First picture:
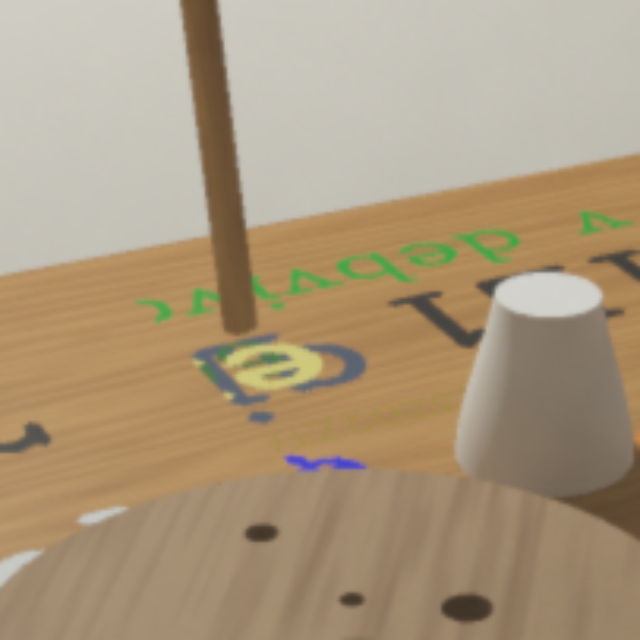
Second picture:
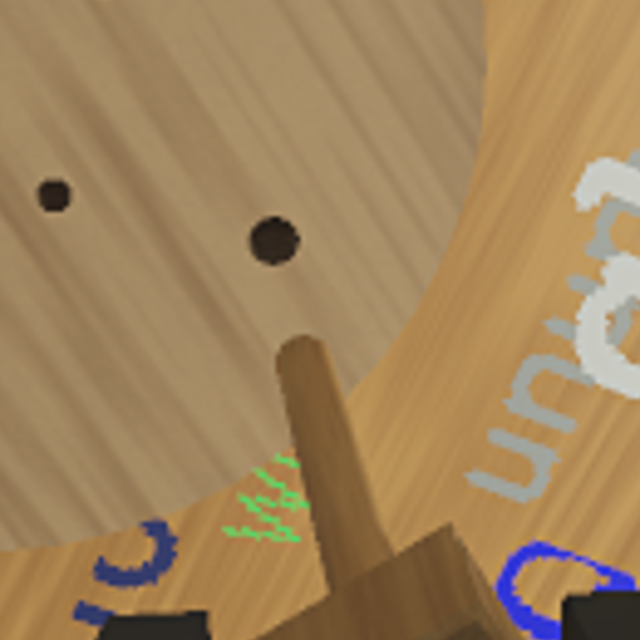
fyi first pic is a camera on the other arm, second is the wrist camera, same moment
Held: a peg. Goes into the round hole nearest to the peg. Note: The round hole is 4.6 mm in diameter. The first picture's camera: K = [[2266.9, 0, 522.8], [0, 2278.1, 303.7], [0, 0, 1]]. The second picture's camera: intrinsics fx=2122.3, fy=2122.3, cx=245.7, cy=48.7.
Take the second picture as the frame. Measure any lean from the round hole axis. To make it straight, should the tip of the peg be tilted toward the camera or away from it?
The tip should be tilted 6° toward the camera.

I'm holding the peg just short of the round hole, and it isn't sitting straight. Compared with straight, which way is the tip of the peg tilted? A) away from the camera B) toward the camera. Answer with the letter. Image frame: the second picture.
A

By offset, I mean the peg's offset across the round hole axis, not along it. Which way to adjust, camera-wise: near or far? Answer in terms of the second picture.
Far.

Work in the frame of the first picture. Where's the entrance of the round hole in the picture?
[261, 533]

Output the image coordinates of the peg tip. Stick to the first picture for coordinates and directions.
[240, 327]

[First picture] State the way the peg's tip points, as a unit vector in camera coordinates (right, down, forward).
[0.05, 0.87, 0.49]

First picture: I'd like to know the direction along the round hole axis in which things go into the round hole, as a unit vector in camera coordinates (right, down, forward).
[-0.02, 0.91, 0.42]

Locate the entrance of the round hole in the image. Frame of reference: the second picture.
[273, 241]

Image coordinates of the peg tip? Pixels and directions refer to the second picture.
[303, 361]

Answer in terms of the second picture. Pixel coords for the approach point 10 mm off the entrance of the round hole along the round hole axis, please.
[282, 286]

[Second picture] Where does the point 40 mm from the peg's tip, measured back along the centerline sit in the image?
[367, 596]

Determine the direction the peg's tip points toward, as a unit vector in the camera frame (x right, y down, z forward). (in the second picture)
[-0.06, -0.19, 0.98]

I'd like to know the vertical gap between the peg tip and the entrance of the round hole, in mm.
29.6 mm

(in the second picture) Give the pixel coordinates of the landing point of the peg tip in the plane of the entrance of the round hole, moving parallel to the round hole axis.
[273, 216]

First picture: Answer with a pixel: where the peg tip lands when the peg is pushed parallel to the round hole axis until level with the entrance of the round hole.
[249, 540]
